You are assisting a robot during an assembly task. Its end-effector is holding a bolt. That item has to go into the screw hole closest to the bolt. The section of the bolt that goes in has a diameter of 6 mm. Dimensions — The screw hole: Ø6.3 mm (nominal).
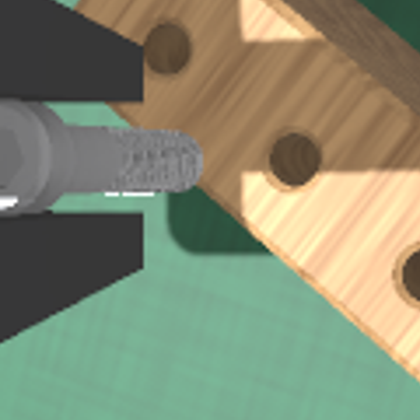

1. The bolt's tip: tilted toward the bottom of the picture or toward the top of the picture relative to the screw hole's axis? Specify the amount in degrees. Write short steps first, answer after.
Tip at [176, 162]
30 mm back along its center line: [13, 157]
If it were straight, that would be at [19, 162]
The difference has a component of 5.5 px toward the top of the picture
At about 12.58 px/mm, that's 5.5 / 12.58 = 0.4 mm
Its tail end leans asin(0.4 / 30) = 1° that way, so its tip points toward the bottom of the picture
Final answer: 1° down
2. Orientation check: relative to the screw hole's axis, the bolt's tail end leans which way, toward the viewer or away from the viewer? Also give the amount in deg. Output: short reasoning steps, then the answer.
Tip at [176, 162]
30 mm back along its center line: [13, 157]
If it were straight, that would be at [19, 162]
The difference has a component of 5.4 px away from the viewer
At about 11.22 px/mm, that's 5.4 / 11.22 = 0.5 mm
Its tail end leans asin(0.5 / 30) = 1° that way, so its tip points toward the viewer
Final answer: 1° away
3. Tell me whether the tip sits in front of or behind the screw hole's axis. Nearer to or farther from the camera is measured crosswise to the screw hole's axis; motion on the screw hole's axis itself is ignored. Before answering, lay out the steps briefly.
Tip at [176, 162], screw hole at [291, 160]
Gap along the axis ≈ 39.4 mm
Pushed straight in, it lands at [318, 161]
Its miss has a component of 26.7 px toward the viewer
Scale that way ≈ 8.08 px/mm
Offset = 26.7 / 8.08 = 3.3 mm
Final answer: In front
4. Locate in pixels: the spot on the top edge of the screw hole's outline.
[291, 133]
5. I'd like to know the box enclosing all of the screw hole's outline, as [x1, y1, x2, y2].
[266, 133, 317, 186]
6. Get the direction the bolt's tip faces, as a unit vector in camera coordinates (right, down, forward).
[0.31, 0.01, 0.95]
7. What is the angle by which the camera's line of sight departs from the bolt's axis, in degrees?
25
